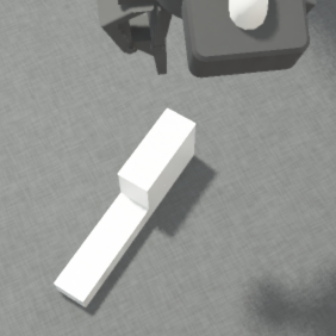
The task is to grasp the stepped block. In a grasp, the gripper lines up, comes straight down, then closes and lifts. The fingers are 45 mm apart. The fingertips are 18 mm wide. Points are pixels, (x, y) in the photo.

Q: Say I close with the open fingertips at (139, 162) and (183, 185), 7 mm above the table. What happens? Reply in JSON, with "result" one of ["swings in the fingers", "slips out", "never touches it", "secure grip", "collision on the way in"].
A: {"result": "secure grip"}
